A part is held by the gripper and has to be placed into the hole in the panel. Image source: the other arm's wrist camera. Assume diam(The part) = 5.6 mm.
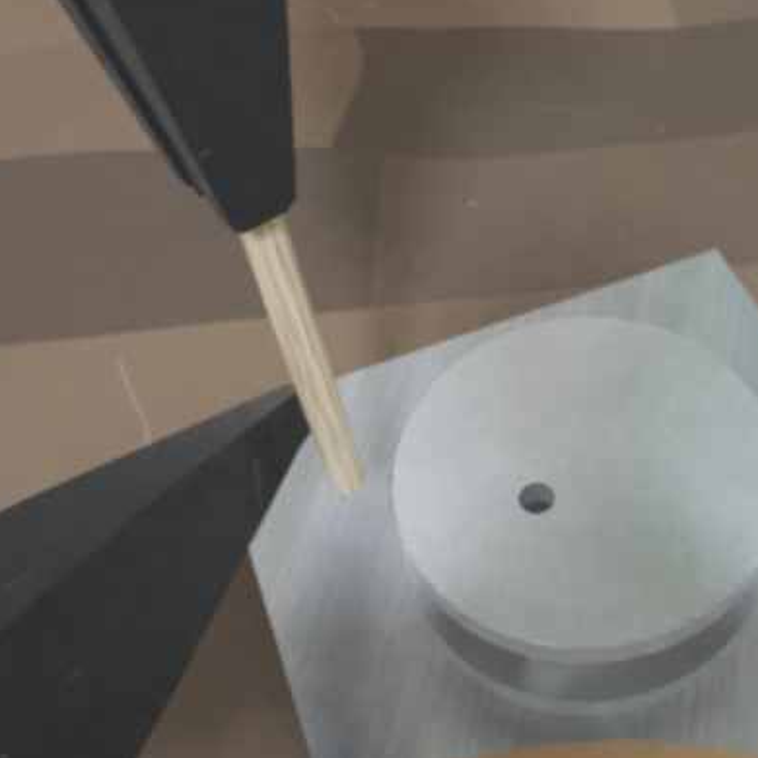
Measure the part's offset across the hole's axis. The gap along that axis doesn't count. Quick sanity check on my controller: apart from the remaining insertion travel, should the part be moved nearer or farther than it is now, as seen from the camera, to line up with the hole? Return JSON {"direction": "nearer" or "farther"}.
{"direction": "nearer"}
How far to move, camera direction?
11 mm toward the camera.
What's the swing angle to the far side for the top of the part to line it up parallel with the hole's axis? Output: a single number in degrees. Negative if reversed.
-4
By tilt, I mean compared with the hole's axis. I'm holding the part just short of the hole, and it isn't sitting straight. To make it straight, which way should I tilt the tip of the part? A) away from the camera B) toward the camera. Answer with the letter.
A
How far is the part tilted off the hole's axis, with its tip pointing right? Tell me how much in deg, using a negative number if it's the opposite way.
+1
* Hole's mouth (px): (536, 498)
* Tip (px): (348, 479)
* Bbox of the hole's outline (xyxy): [518, 482, 555, 513]
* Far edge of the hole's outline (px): (532, 483)
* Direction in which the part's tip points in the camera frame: [0.02, 0.67, 0.74]
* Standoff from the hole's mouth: 0 mm
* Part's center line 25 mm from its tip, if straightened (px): (316, 383)
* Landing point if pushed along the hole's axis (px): (348, 480)
